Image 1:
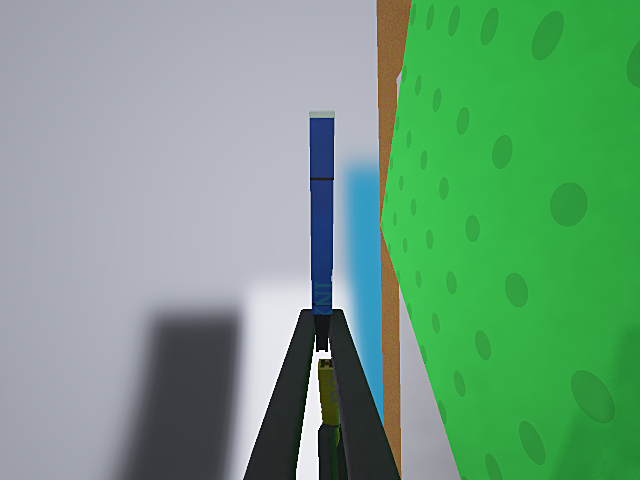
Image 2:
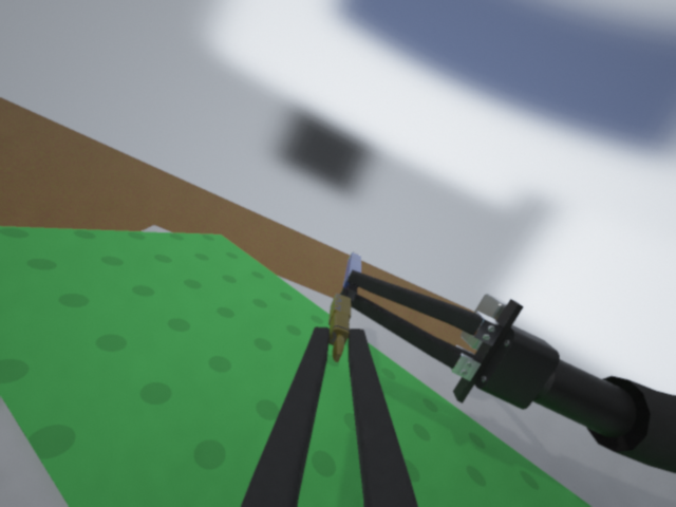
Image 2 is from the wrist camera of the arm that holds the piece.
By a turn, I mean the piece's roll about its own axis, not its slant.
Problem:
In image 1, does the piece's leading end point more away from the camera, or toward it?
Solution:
toward

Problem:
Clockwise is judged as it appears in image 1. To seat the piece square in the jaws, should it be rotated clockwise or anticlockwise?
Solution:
clockwise

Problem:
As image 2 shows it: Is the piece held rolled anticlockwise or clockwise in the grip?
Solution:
clockwise

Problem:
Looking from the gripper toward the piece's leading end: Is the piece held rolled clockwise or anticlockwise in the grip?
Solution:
clockwise

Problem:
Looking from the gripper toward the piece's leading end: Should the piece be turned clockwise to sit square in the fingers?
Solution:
no
